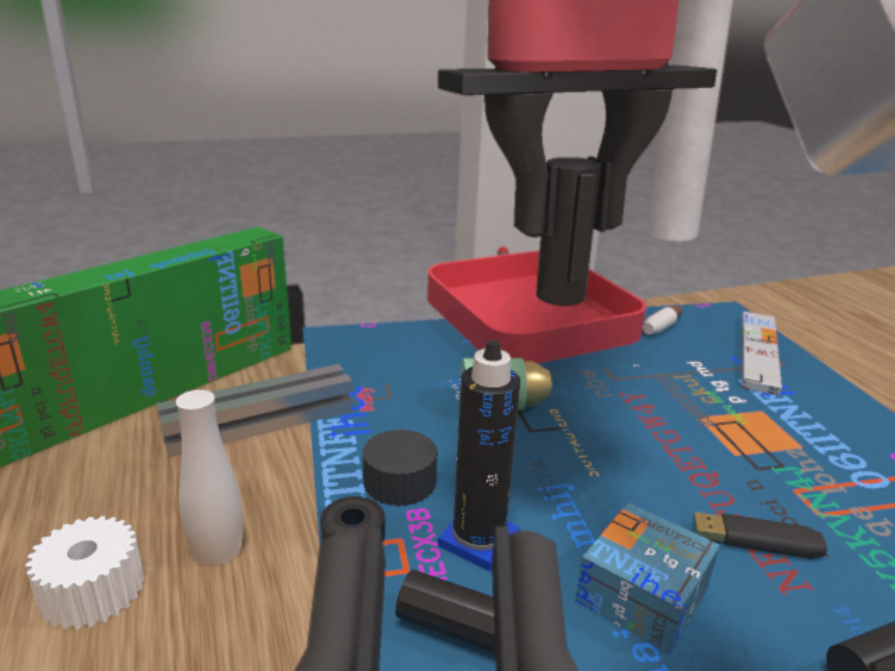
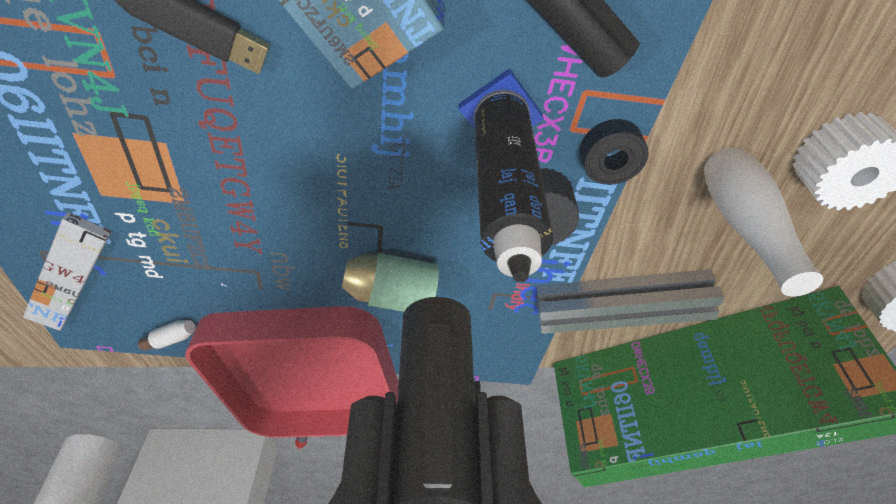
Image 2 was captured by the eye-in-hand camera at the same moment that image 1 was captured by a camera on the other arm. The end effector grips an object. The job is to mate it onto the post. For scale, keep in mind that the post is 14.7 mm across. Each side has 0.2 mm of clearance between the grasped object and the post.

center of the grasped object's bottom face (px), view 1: (560, 296)
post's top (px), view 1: (493, 342)
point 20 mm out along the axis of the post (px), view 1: (497, 292)
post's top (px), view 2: (521, 277)
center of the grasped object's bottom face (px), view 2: (436, 317)
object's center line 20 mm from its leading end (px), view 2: (436, 385)
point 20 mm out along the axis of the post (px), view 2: (527, 333)
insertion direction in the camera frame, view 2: [0.02, -0.71, 0.70]
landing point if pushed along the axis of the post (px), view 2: (438, 269)
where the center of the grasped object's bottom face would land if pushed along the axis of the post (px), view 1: (555, 338)
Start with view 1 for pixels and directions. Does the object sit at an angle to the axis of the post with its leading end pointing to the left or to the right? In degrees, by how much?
1° right
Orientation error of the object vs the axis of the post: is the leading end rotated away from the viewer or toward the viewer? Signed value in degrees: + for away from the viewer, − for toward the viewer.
1
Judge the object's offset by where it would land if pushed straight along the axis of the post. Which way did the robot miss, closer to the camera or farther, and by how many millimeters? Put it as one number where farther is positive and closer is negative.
+8.7 mm
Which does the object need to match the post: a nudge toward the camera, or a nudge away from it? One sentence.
It needs a nudge toward the camera.
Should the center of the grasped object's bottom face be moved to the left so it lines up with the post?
yes
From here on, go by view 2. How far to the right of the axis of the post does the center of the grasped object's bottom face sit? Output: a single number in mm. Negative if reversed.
-23.8
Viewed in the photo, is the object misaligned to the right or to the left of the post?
Left
